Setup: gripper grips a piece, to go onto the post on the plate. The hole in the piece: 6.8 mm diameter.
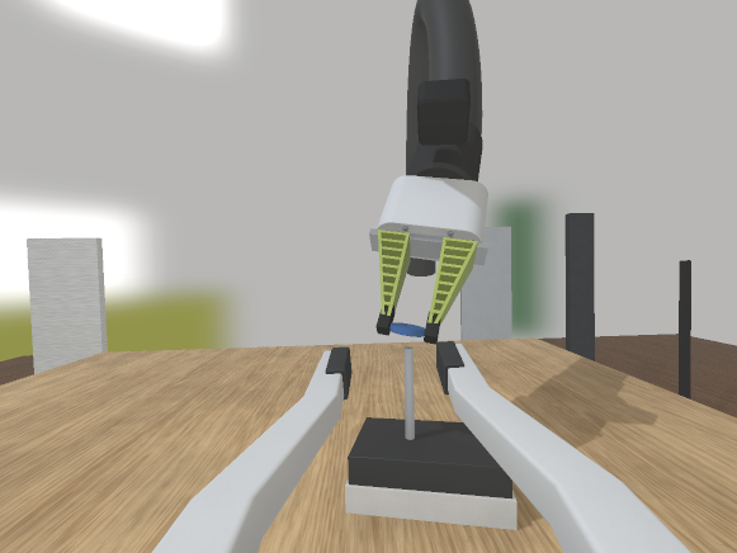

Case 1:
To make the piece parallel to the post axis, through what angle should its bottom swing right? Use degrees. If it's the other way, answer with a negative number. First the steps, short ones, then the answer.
Bottom at [407, 333]
10 mm back along its center line: [409, 318]
If it were straight, that would be at [406, 318]
The difference has a component of 2.5 px right
At about 1.52 px/mm, that's 2.5 / 1.52 = 1.6 mm
Its top leans asin(1.6 / 10) = 9° that way, so its bottom points left
Answer: 9
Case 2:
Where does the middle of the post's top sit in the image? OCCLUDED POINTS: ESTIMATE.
[408, 347]
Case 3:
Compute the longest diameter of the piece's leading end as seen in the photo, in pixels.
35
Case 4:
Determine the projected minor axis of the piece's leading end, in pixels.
6
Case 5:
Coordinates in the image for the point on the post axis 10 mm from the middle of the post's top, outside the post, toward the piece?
[408, 332]
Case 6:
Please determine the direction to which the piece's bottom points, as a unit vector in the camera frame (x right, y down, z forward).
[-0.14, 0.99, 0.02]
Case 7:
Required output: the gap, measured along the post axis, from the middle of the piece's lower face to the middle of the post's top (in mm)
10.2
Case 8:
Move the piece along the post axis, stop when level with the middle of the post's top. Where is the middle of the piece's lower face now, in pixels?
[407, 348]
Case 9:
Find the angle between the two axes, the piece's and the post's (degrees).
10
